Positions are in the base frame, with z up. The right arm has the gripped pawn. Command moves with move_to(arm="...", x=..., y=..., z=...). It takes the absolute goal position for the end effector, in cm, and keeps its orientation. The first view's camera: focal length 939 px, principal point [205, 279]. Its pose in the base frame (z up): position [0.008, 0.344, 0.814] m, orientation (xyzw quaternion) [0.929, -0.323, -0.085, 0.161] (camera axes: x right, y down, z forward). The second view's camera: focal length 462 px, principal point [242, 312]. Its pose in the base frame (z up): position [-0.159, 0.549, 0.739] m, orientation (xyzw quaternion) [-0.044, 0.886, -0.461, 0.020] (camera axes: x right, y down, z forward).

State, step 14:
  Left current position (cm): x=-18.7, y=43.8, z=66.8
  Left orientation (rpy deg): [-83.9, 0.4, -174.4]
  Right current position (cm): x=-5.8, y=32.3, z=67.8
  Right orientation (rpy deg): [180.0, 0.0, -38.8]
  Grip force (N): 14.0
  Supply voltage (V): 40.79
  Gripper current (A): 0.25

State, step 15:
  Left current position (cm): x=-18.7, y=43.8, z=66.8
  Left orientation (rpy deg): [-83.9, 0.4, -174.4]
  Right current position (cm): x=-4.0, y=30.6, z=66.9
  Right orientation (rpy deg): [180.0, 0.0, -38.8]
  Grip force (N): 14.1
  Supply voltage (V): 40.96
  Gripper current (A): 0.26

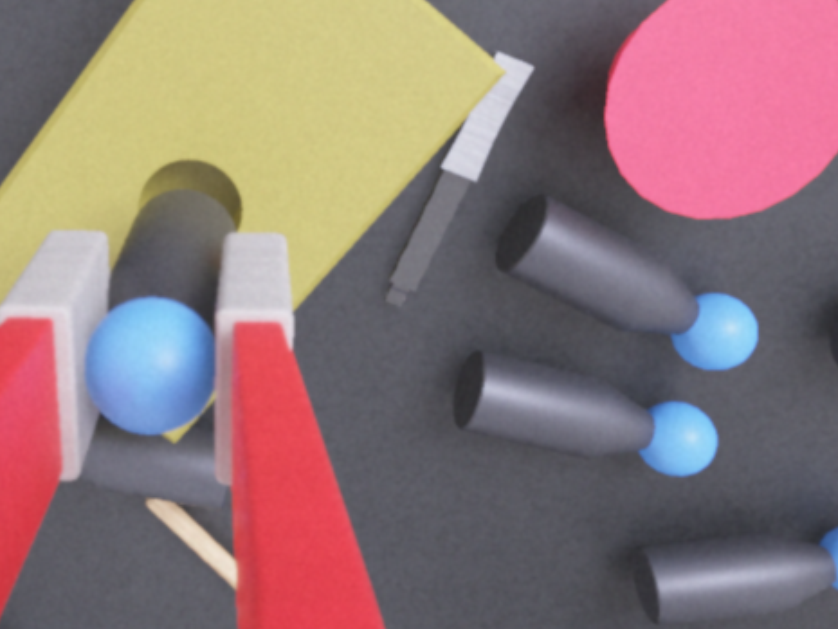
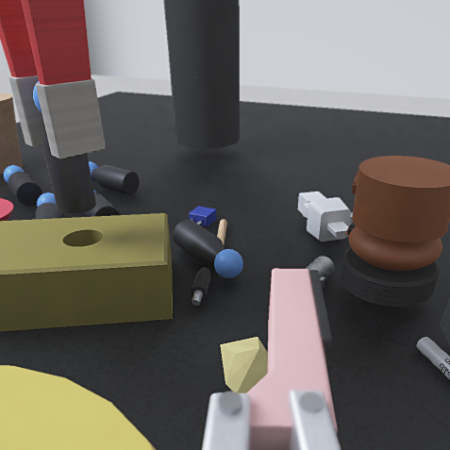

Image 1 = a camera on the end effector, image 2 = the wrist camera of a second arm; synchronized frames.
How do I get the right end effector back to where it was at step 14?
move_to(arm="right", x=-5.8, y=32.3, z=67.8)
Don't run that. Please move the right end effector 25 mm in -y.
move_to(arm="right", x=-4.0, y=28.1, z=66.9)
